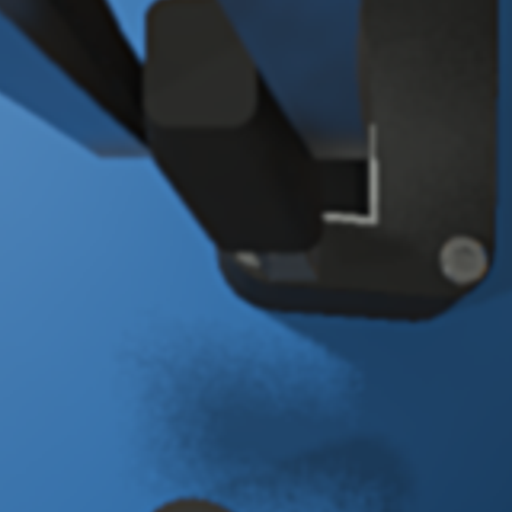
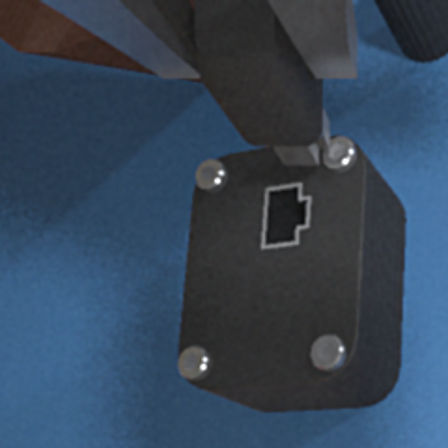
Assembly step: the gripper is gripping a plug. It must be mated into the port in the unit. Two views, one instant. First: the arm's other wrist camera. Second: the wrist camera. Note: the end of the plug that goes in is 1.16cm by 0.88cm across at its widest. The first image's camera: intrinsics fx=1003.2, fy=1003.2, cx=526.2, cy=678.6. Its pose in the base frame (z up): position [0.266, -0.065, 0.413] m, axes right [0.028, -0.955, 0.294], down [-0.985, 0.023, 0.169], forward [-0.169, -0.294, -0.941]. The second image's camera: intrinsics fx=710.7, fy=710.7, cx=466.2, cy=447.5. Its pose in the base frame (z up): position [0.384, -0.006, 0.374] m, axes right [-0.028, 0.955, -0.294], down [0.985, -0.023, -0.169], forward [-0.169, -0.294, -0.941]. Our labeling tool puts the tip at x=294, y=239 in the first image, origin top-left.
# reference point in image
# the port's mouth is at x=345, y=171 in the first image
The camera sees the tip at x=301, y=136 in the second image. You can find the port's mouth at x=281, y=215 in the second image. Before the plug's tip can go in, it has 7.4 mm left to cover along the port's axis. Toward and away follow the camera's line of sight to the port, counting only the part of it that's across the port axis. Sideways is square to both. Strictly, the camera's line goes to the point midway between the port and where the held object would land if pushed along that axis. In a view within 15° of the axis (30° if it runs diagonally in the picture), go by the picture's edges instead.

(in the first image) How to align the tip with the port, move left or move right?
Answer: Right

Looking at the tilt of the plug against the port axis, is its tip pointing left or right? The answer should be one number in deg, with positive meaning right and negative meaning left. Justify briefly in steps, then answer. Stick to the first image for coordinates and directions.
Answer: Tip at x=294, y=239
30 mm back along its center line: x=230, y=118
If it were straight, that would be at x=314, y=173
The difference has a component of 99.9 px left
At about 9.95 px/mm, that's 99.9 / 9.95 = 10.0 mm
Its rear end leans asin(10.0 / 30) = 19° that way, so its tip points right
Final answer: +19

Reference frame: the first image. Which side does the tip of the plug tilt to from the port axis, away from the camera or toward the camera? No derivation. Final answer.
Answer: Toward

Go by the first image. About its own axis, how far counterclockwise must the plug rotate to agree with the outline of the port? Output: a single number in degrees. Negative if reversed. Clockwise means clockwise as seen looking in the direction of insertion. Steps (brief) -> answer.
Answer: Across its tip, its midline runs from x=262, y=239 to x=325, y=239
Matched to the port, that would run from x=262, y=239 to x=325, y=239
So it's rolled about 0°
Final answer: 0

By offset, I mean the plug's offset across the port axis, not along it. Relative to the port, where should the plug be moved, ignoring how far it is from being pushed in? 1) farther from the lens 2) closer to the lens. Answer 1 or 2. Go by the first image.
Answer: 1

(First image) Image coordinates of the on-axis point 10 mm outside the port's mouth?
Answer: x=355, y=148

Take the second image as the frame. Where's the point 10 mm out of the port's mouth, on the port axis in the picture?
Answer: x=253, y=191

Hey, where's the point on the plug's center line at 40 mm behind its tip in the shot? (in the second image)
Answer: x=235, y=10

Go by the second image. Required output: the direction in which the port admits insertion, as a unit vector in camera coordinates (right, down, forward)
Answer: [0.29, 0.17, 0.94]

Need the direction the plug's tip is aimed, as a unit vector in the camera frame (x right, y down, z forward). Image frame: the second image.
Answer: [0.00, 0.00, 1.00]

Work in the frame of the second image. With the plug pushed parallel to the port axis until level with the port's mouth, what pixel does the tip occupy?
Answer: x=320, y=157

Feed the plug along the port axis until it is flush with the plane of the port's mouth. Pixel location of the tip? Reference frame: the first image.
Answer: x=290, y=251
